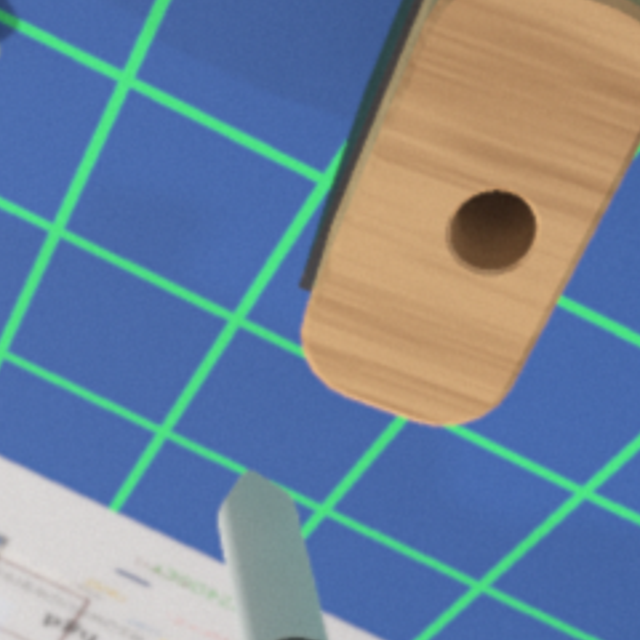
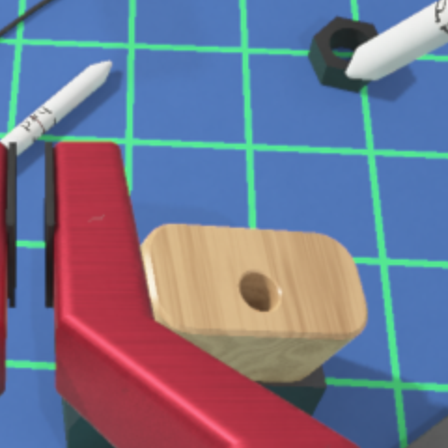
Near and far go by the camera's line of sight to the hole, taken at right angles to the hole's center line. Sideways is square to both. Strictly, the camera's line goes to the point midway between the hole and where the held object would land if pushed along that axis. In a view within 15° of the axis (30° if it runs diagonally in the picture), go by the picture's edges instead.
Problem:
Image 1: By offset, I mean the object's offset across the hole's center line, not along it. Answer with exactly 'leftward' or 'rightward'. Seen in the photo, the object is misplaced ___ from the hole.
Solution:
leftward
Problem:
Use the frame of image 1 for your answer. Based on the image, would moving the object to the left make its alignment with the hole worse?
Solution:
Yes
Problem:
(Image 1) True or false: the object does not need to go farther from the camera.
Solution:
True
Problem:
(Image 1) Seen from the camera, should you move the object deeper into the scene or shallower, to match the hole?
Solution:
Shallower
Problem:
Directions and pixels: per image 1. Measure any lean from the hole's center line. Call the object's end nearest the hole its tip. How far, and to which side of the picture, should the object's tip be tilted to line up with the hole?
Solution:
16° to the right
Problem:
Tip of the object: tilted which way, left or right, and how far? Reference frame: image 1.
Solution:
16° to the left
